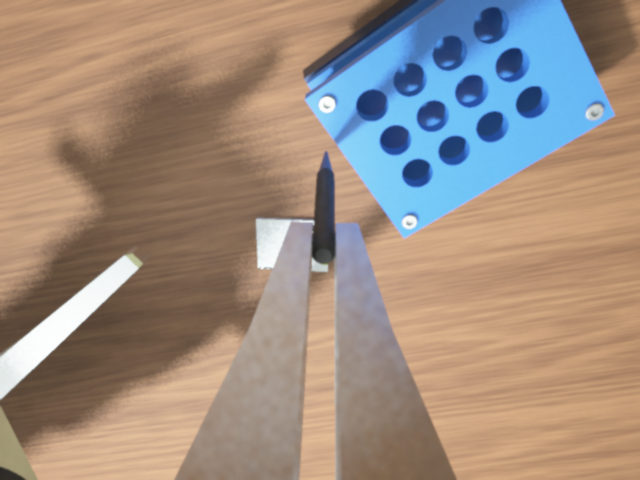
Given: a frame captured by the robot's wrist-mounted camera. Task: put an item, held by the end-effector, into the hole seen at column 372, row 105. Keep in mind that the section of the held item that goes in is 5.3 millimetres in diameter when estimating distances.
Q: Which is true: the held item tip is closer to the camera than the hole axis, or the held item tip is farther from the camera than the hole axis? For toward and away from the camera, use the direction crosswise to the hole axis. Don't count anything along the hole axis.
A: Farther
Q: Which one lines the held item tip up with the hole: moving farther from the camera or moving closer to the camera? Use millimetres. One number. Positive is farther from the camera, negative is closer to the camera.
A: -15.1
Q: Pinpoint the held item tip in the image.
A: x=326, y=152
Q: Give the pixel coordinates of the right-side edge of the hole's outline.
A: x=388, y=104
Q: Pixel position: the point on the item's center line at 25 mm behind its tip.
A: x=325, y=178
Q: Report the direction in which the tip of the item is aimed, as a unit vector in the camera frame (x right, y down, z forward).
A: [0.02, -0.47, 0.88]
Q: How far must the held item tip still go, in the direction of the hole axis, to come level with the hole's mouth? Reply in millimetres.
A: 0.2 mm
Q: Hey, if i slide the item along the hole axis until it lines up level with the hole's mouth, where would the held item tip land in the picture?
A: x=326, y=152
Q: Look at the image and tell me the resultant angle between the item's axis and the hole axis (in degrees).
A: 0
